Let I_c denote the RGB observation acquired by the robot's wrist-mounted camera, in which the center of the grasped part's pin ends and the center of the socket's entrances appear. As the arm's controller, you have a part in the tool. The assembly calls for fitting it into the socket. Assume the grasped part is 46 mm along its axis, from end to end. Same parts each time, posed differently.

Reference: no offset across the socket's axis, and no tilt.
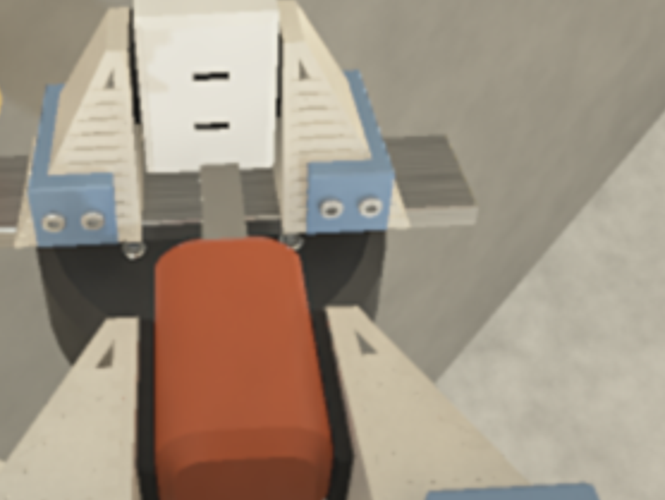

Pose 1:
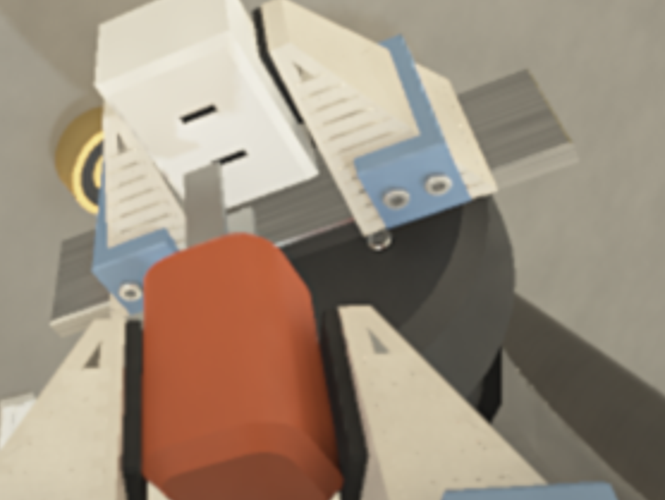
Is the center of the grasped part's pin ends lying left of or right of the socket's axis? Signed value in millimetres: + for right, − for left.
0.0
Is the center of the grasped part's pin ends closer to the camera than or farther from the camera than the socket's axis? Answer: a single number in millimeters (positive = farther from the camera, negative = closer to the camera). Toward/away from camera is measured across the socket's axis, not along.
0.0
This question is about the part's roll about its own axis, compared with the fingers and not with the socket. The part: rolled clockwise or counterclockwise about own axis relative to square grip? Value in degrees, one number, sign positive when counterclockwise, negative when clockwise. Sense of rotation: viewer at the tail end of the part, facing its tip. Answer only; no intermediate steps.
+25
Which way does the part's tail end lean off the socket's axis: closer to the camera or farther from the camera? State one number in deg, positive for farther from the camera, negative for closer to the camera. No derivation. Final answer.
0

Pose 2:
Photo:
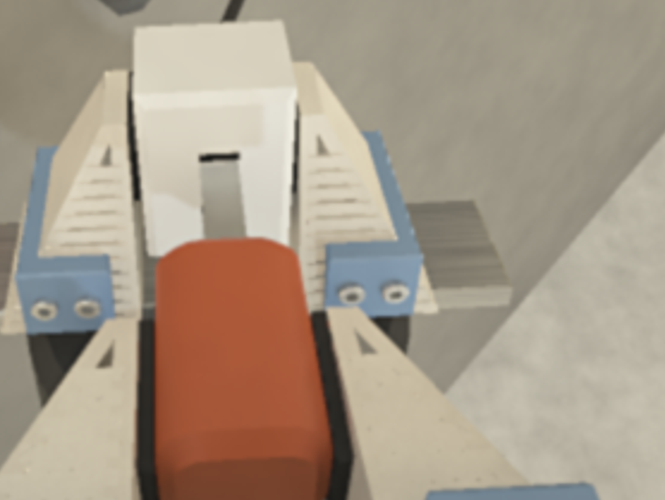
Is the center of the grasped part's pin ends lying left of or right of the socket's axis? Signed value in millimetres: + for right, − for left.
-0.2
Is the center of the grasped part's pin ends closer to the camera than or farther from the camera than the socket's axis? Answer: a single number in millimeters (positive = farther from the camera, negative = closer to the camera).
-0.1
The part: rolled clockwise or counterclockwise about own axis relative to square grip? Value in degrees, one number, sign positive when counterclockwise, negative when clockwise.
0
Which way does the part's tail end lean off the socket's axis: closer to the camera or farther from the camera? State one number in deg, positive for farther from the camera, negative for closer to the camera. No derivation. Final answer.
0

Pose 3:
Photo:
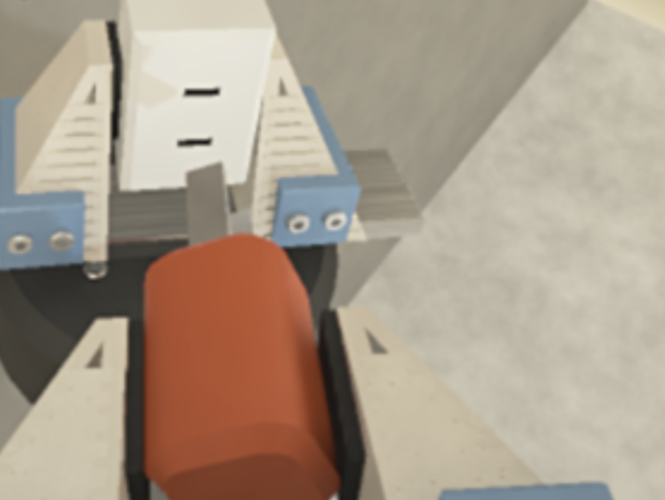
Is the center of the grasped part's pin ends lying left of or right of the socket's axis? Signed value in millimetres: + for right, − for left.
+0.4
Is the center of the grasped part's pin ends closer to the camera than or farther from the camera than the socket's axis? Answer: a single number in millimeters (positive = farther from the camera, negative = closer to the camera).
-1.6
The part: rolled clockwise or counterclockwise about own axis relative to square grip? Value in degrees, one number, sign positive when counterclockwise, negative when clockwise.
+21
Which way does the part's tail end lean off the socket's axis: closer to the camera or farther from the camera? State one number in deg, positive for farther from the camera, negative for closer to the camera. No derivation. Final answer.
-2

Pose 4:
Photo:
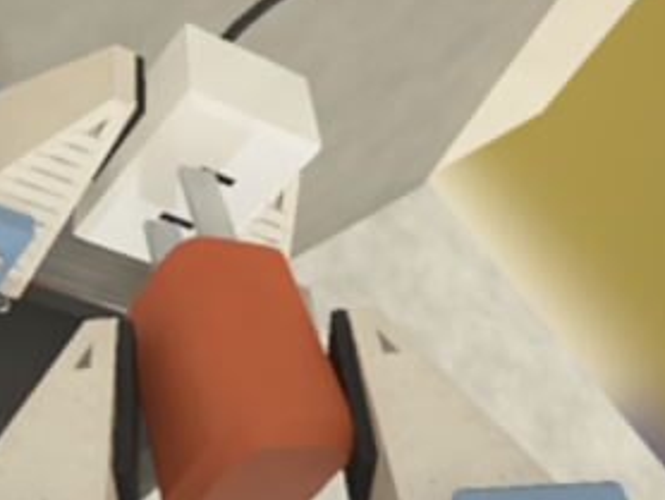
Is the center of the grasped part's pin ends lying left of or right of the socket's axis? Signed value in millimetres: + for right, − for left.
-3.2
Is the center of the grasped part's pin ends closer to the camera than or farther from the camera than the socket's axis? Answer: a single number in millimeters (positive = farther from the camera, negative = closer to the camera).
-3.3
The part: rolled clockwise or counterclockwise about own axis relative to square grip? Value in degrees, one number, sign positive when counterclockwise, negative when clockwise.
-30
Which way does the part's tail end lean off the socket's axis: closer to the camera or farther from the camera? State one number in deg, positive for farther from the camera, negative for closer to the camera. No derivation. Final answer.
0

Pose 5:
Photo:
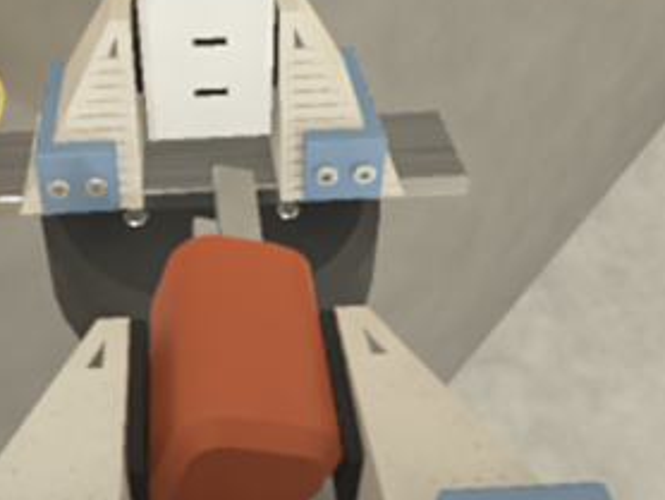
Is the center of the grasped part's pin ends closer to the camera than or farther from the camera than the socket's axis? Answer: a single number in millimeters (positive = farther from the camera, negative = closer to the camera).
+2.7
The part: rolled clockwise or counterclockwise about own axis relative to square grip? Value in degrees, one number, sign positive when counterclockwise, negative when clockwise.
-17
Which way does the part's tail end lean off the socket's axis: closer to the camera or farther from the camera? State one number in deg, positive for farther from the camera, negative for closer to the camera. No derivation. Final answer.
-1

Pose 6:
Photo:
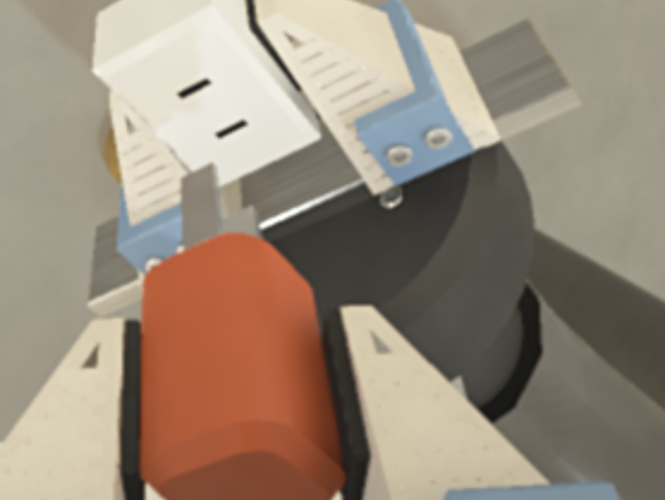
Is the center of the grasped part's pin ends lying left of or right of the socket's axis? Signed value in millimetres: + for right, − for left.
-0.2
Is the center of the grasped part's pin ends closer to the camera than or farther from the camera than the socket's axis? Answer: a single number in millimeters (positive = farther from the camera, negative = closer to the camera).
+0.1
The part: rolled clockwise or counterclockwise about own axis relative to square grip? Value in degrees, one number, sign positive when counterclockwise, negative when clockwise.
+32
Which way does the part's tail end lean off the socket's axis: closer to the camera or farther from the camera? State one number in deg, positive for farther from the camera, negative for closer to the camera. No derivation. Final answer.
0

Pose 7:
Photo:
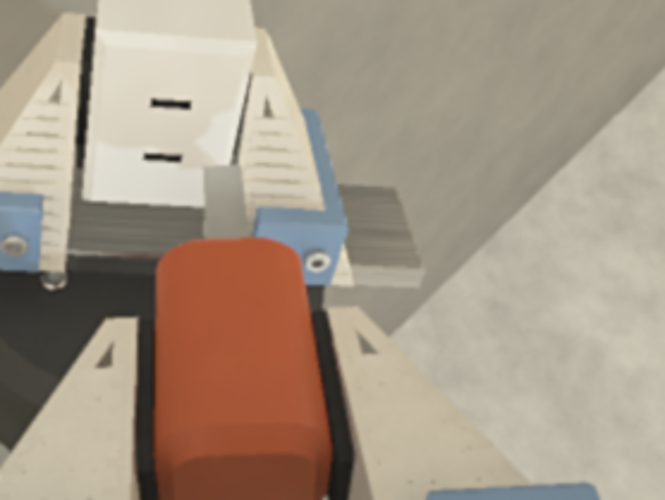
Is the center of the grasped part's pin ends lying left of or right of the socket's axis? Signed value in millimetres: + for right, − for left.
+8.7
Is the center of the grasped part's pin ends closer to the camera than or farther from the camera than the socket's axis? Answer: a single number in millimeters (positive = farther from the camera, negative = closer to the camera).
+7.0
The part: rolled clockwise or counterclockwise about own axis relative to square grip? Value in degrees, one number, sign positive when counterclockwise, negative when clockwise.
0
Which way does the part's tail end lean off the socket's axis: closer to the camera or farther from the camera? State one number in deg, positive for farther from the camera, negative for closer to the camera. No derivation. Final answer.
-1
